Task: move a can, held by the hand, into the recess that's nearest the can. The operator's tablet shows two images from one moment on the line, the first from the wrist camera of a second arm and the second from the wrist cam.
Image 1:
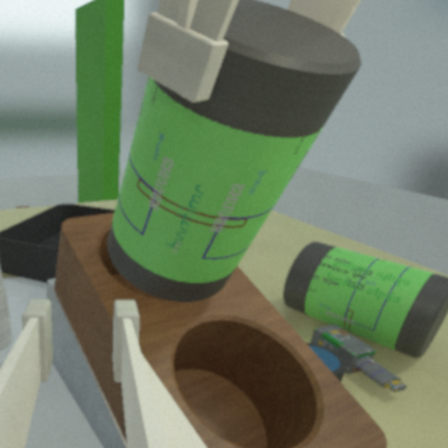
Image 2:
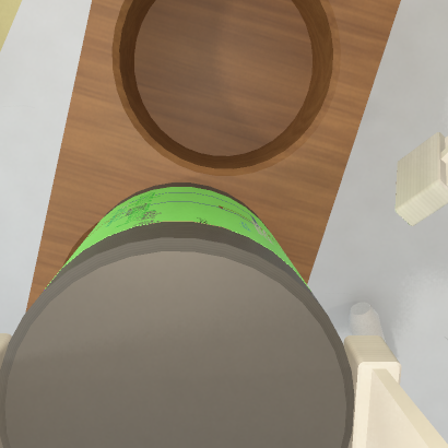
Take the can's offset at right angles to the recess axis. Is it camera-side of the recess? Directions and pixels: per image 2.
Yes.

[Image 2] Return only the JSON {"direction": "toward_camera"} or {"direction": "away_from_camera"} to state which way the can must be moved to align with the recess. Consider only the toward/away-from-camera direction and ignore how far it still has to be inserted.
{"direction": "away_from_camera"}

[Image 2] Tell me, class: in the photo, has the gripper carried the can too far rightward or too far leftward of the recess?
It has carried it too far rightward.

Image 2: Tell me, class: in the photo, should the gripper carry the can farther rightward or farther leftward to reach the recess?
It should carry it farther leftward.

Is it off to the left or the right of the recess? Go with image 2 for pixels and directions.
right

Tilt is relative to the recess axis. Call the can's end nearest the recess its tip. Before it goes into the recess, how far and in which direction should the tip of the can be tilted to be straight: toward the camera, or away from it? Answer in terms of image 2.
2.1° toward the camera
